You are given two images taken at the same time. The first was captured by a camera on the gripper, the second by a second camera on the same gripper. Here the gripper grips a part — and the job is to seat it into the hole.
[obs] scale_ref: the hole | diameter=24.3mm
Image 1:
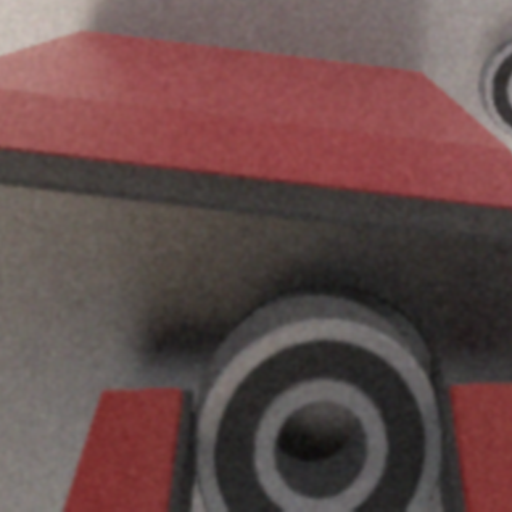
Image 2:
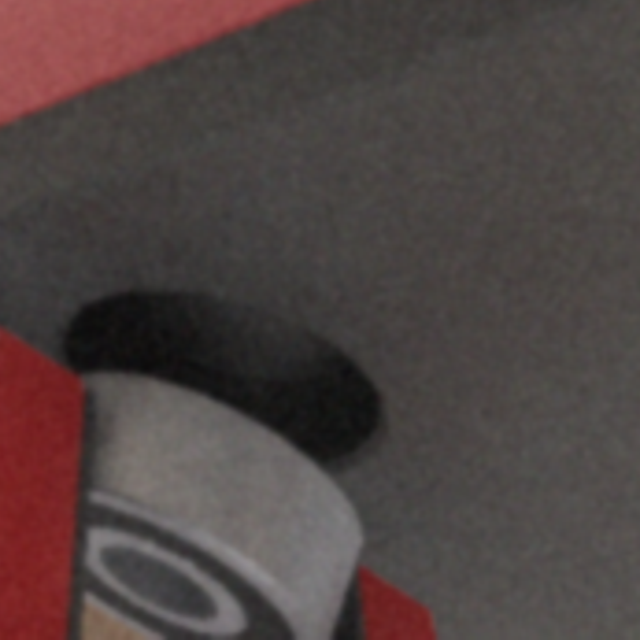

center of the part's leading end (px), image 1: (312, 415)
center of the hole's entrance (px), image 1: (326, 399)
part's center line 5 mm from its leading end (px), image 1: (317, 436)
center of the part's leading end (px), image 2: (204, 473)
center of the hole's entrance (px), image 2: (216, 390)
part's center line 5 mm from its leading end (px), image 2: (176, 540)
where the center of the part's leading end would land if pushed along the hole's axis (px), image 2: (220, 404)
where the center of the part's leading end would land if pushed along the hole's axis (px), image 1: (312, 388)

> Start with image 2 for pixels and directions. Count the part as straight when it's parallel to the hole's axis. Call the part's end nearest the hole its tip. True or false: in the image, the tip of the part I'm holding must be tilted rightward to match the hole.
False

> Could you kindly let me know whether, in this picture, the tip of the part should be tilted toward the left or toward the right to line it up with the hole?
The tip should be tilted toward the left.

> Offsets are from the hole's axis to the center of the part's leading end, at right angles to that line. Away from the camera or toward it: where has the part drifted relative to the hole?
Away from it

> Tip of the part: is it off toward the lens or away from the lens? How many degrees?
Toward the lens, 3°
